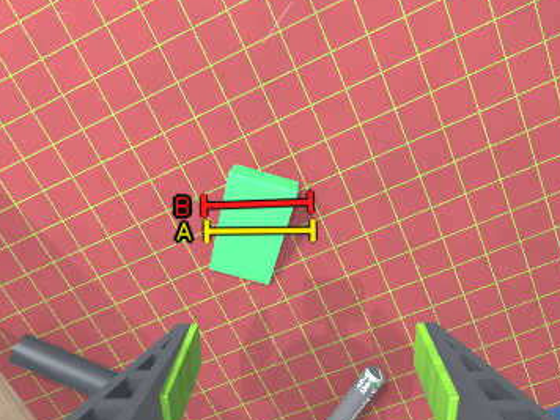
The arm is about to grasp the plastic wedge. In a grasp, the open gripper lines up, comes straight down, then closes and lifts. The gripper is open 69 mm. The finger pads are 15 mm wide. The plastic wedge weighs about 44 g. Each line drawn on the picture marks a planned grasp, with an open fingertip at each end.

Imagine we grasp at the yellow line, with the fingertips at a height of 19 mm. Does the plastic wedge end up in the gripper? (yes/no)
no
